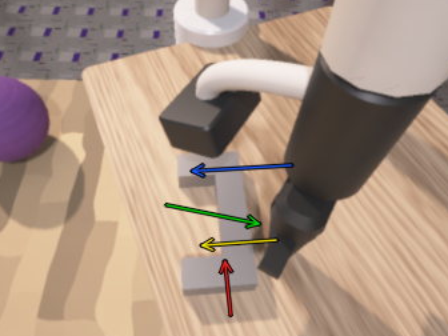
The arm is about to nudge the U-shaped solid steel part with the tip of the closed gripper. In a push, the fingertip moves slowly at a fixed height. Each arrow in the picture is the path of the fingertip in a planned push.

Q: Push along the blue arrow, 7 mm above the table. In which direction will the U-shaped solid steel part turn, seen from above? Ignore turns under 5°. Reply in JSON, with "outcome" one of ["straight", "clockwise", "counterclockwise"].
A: {"outcome": "counterclockwise"}
